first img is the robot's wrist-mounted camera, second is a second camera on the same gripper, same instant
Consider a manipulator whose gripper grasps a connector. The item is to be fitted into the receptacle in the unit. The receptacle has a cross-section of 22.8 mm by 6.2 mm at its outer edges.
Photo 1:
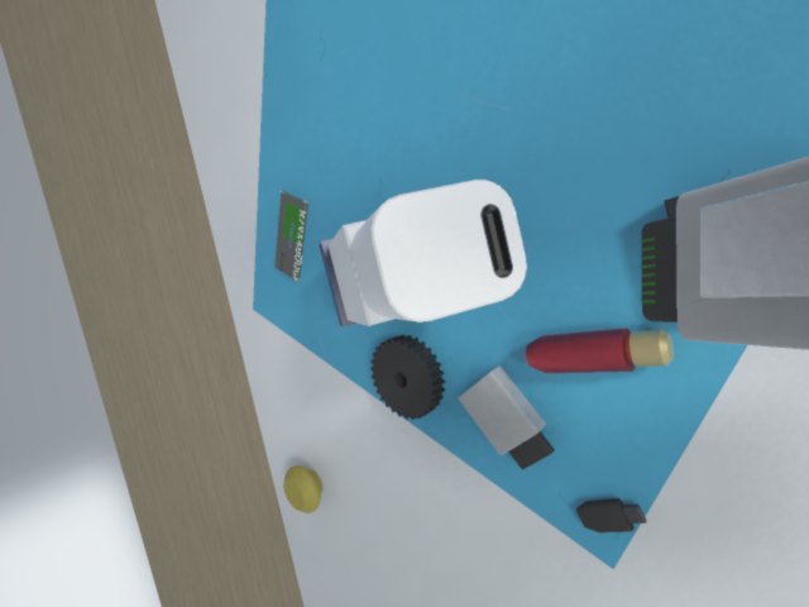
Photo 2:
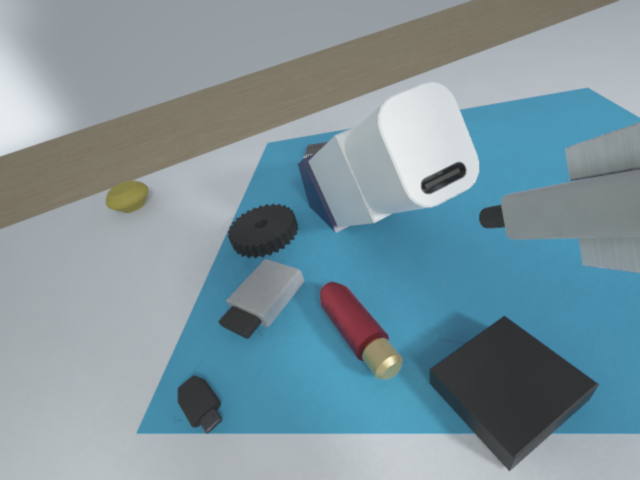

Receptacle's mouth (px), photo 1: [496, 241]
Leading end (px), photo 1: [651, 271]
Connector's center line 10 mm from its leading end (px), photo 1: [691, 267]
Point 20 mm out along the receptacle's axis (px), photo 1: [532, 230]
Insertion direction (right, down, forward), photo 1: [-0.27, 0.00, 0.96]
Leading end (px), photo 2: [510, 212]
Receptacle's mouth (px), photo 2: [443, 177]
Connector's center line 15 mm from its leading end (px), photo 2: [561, 206]
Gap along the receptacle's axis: 42.9 mm
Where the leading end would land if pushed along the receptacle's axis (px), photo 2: [424, 221]
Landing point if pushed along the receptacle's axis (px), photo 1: [541, 281]
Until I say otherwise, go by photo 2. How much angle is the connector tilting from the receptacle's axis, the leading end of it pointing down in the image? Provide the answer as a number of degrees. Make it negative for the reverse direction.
1.0
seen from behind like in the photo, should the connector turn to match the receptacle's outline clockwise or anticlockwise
anticlockwise
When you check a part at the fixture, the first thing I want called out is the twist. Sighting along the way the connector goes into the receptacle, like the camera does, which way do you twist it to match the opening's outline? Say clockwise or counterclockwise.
counterclockwise
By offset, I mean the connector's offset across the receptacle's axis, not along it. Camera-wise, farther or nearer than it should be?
Nearer
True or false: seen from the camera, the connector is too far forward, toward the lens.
True
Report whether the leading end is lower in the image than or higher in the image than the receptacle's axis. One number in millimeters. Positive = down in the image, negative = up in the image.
15.8
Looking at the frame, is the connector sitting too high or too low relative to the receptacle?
Too low
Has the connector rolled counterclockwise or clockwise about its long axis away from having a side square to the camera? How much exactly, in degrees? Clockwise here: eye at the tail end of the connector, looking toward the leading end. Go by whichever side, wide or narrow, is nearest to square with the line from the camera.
4.6° counterclockwise
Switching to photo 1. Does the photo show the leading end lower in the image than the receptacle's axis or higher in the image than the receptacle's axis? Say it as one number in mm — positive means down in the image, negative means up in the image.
15.0
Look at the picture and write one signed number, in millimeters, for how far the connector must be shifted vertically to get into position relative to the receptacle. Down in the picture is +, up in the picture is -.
-15.0 mm
